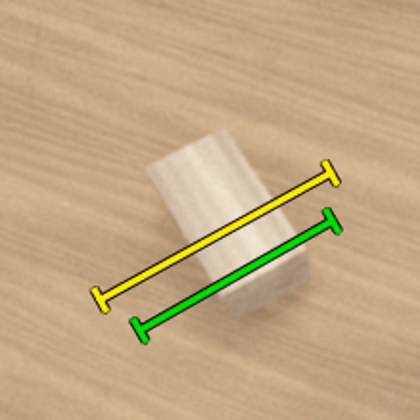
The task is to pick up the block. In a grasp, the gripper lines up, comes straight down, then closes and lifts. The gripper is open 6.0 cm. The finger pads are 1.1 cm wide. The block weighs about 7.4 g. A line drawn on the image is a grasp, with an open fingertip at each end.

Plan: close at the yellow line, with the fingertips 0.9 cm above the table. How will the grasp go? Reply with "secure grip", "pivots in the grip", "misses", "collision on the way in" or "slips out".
secure grip
